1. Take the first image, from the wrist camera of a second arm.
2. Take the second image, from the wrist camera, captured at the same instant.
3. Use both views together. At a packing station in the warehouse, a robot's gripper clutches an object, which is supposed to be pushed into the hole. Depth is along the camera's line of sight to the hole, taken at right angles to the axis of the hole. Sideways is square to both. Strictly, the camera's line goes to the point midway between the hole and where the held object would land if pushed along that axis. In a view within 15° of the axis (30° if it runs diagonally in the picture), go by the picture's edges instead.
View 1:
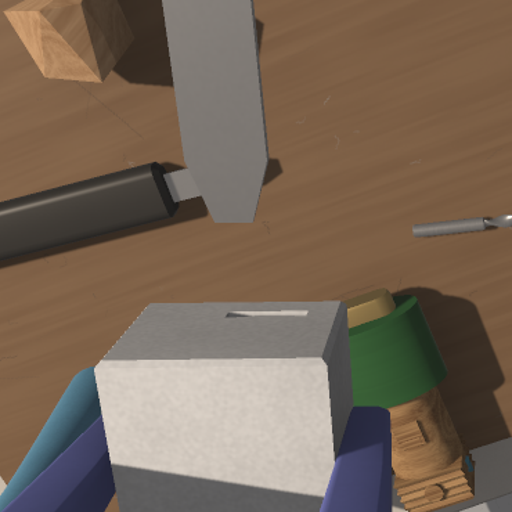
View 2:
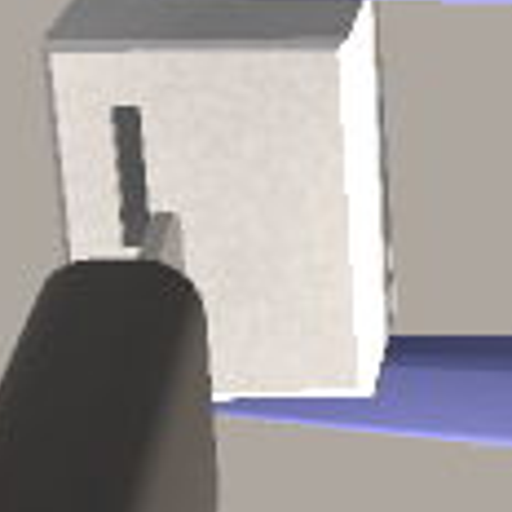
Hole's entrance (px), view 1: [267, 313]
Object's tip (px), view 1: [234, 221]
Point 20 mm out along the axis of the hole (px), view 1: [252, 169]
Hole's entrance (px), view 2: [130, 176]
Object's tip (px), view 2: [178, 251]
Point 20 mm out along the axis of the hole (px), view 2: [88, 249]
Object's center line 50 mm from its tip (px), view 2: [104, 480]
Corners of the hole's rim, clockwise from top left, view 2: [108, 105], [139, 105], [152, 246], [121, 246]
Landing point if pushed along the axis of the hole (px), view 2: [204, 198]
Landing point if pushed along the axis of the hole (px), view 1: [246, 328]

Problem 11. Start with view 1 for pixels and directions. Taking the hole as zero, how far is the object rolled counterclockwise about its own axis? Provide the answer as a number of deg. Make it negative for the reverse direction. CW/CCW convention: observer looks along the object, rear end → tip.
-0.8

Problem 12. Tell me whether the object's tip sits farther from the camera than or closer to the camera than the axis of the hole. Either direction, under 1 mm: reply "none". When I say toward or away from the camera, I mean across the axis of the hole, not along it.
Closer

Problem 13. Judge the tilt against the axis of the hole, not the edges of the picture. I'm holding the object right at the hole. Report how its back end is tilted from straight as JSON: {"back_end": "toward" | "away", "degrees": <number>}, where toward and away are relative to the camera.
{"back_end": "toward", "degrees": 2.9}

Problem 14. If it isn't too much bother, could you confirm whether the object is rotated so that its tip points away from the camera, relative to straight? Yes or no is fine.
Yes

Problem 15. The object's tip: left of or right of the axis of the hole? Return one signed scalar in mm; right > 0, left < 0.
-3

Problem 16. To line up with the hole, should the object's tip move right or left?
Right

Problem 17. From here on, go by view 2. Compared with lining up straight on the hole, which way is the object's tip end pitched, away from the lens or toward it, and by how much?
Away from the lens, 1.7°

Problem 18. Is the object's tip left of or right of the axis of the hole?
Right

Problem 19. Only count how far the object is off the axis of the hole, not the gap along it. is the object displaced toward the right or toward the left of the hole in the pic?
toward the right
